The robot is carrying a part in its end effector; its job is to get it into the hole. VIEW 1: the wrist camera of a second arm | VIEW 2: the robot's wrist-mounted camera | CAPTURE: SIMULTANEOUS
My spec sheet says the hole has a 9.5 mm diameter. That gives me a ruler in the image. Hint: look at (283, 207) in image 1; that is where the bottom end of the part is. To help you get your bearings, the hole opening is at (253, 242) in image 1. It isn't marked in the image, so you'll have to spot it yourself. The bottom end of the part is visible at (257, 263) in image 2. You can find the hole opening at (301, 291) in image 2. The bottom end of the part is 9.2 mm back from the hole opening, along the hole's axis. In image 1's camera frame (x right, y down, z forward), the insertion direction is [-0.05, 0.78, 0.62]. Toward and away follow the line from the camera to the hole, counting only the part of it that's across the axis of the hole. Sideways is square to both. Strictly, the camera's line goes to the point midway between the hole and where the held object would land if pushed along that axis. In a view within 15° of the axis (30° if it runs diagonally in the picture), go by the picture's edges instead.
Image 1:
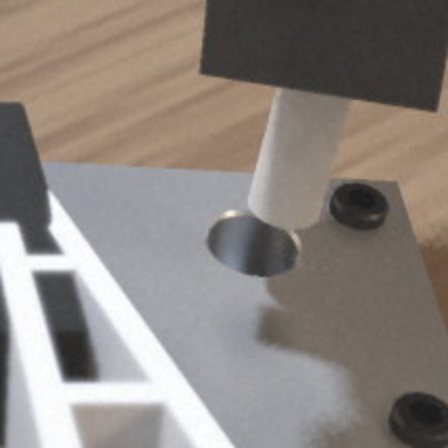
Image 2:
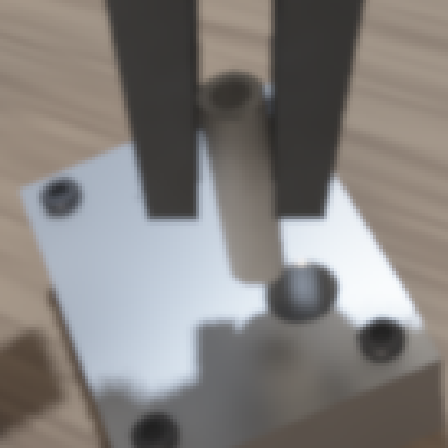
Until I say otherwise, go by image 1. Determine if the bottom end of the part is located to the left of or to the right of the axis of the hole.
Right
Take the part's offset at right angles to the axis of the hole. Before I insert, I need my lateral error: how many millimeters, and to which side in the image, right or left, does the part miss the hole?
2.0 mm, right
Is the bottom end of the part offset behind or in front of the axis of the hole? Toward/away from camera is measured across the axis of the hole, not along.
In front
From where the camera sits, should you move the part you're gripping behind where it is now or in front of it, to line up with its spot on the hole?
Behind
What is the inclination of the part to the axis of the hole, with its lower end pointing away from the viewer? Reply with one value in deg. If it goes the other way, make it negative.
-5
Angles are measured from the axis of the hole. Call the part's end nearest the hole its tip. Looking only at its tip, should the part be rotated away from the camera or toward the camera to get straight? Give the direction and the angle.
Away from the camera, 5°
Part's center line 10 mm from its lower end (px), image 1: (305, 126)
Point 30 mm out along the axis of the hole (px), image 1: (313, 11)
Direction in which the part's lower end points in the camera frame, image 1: [-0.07, 0.82, 0.56]
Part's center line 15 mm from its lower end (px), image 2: (243, 174)
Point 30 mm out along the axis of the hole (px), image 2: (261, 116)
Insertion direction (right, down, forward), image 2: [0.18, 0.45, 0.87]
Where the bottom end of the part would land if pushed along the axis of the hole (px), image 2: (269, 308)
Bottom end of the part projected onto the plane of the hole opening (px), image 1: (265, 273)
